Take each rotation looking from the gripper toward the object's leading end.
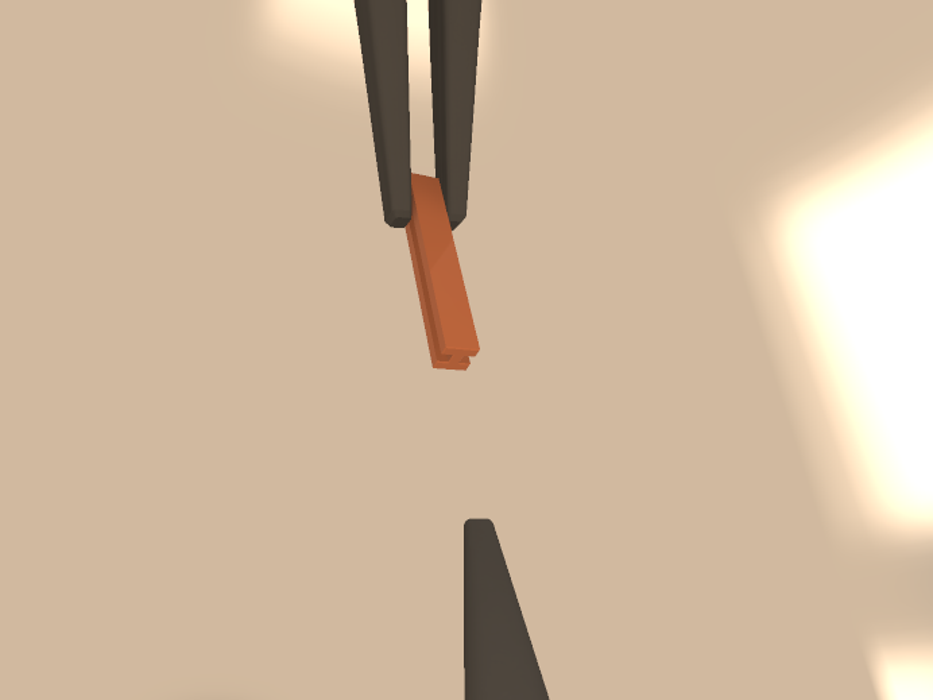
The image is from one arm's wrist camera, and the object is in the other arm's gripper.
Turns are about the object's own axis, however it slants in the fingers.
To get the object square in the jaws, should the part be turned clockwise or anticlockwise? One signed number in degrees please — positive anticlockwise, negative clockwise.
-7
